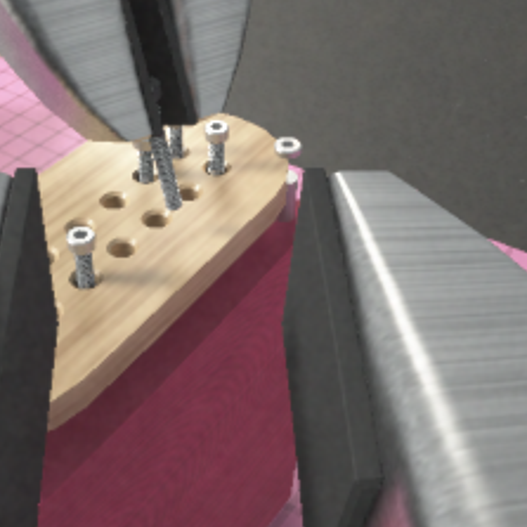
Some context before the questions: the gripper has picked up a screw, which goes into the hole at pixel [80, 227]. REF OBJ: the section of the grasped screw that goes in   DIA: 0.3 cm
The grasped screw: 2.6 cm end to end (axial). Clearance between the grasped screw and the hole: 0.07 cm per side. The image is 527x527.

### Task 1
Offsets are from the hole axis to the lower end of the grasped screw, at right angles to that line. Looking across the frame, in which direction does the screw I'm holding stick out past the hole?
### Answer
To the right.
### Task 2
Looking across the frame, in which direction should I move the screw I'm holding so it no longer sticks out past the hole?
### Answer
To the left.
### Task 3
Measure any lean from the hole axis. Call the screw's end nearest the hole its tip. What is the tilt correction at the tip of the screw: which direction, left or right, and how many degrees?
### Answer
Left, 9°
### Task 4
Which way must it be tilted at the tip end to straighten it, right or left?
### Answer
left
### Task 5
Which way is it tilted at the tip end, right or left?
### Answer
right
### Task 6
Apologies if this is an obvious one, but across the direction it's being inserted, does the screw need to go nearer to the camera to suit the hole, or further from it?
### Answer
further
